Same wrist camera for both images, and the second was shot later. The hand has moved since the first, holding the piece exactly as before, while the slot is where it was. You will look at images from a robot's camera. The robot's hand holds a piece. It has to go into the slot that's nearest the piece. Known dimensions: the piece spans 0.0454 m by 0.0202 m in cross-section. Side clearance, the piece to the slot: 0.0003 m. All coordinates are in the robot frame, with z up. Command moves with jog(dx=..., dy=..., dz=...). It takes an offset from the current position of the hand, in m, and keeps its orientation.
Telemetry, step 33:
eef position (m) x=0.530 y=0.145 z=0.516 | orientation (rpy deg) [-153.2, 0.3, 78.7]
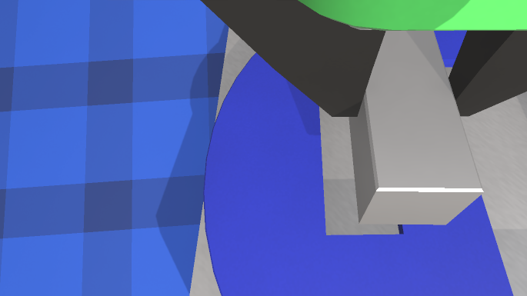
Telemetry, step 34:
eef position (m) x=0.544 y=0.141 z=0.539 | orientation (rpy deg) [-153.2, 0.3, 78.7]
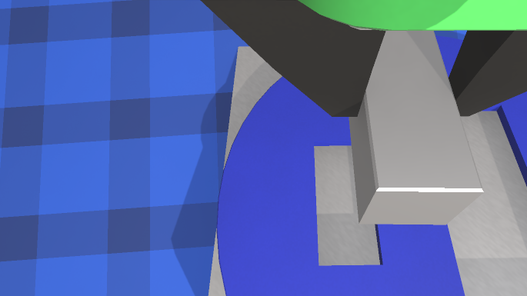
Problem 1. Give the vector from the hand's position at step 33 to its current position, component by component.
x=0.014 y=-0.004 z=0.023
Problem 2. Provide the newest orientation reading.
[-153.2, 0.3, 78.7]
